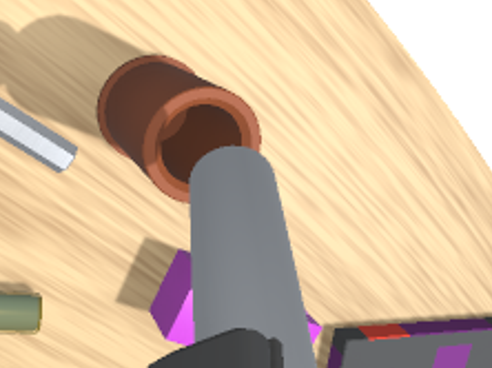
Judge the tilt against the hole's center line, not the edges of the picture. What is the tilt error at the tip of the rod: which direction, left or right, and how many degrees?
Right, 17°
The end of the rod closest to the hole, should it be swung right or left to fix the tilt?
It should be swung left.
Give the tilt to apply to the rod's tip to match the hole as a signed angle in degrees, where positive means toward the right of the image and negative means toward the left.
-17°
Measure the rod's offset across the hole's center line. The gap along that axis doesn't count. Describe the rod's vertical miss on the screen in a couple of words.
Too far down
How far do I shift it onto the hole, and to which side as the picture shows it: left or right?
2.0 mm to the right
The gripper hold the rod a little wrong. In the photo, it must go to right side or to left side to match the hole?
Right side
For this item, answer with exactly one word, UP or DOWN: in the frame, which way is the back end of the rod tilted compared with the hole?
DOWN
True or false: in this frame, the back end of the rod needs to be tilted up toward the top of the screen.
True
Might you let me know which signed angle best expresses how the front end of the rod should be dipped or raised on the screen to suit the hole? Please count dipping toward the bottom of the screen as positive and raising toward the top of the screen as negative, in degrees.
+11°
